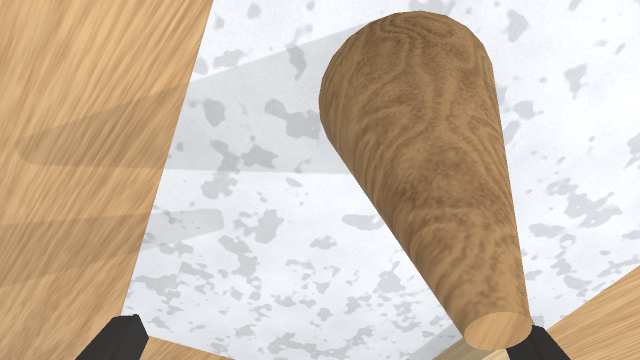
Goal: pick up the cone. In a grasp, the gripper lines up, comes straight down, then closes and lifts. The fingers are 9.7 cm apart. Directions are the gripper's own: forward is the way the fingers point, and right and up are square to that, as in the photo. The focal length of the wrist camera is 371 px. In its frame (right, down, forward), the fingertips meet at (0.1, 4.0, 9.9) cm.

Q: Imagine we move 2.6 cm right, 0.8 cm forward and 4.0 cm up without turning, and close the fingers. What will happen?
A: It's held firmly, and lifts cleanly.

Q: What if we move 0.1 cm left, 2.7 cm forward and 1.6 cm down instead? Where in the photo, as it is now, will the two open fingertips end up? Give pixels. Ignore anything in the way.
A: (187, 284) and (463, 289)

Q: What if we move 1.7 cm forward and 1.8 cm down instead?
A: (179, 312) and (473, 318)
